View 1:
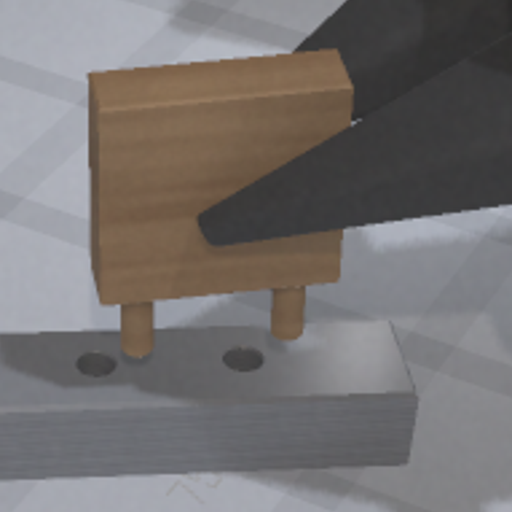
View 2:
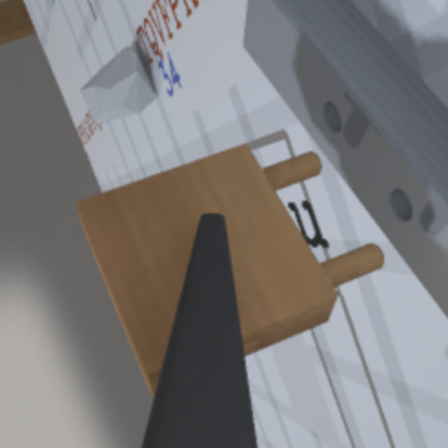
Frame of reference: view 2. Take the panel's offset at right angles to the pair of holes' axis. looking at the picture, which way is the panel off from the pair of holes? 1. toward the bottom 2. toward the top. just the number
1
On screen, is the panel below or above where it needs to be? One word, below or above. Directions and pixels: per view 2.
below
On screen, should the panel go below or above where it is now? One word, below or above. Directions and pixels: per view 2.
above
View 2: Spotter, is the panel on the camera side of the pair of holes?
No
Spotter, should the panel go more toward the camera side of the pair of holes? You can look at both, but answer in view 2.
Yes
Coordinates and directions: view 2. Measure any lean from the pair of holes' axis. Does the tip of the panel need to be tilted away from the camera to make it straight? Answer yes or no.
yes
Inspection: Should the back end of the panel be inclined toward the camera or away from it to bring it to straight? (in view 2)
The back end should be inclined 3° toward the camera.
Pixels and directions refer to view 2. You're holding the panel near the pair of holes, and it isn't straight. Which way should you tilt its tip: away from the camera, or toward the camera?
away
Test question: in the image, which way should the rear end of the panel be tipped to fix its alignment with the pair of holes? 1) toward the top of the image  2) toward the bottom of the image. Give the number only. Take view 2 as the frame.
2
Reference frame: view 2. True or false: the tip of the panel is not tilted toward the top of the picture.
True
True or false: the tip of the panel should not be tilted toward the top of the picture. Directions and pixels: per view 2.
False
